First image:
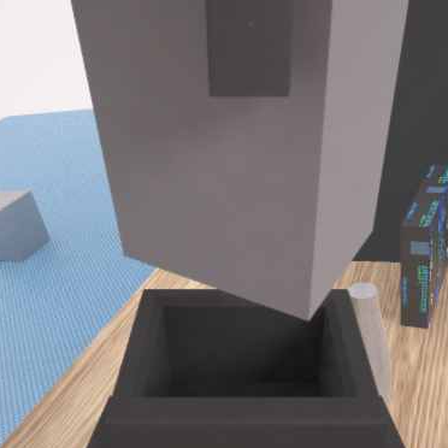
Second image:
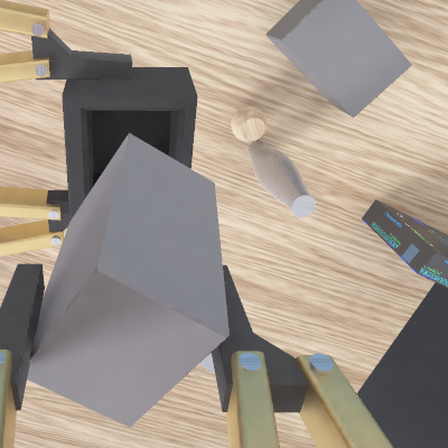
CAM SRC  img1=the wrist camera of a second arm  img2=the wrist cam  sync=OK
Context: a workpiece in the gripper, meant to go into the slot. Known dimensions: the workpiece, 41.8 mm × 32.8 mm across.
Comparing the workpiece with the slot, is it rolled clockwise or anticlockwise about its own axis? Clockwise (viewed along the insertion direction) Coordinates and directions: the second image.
Clockwise

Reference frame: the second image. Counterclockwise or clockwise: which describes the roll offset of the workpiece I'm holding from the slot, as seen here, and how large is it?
Clockwise, 30°.

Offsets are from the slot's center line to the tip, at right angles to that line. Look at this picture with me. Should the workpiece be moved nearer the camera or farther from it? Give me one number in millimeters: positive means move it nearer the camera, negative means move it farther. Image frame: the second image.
+1.6 mm

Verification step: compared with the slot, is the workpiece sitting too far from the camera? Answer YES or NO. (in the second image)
YES

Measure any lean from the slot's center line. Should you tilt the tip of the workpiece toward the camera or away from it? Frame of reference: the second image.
toward

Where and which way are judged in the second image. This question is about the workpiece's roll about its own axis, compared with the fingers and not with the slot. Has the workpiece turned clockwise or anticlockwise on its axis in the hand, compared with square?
Clockwise

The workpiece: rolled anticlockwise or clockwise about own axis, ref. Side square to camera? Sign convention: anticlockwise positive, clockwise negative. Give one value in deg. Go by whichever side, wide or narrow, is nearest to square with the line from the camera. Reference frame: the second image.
-24

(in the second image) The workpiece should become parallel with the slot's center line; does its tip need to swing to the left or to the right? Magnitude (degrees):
Left, 6 degrees

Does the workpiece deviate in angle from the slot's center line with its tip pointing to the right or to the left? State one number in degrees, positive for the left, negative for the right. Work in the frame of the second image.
-6
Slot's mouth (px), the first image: (244, 340)
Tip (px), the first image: (251, 245)
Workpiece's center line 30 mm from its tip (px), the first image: (248, 103)
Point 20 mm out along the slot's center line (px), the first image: (244, 266)
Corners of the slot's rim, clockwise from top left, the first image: (162, 300), (326, 300), (346, 390), (141, 390)
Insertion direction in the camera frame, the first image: [0.00, 0.83, 0.57]
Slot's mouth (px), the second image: (132, 164)
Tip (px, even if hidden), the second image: (139, 202)
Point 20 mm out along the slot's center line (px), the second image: (132, 192)
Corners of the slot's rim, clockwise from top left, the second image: (86, 112), (179, 113), (172, 210), (89, 209)
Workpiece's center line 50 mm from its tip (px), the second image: (123, 307)
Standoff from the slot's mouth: 0.0239 m
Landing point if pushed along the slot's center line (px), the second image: (137, 167)
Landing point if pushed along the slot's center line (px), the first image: (250, 334)

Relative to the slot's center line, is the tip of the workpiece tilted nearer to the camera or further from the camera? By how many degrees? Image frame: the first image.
Further, 6 degrees

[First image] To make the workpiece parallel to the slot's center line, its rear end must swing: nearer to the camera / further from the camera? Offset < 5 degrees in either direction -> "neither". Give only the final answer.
Further

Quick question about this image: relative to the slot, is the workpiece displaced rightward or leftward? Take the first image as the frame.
It's displaced rightward.
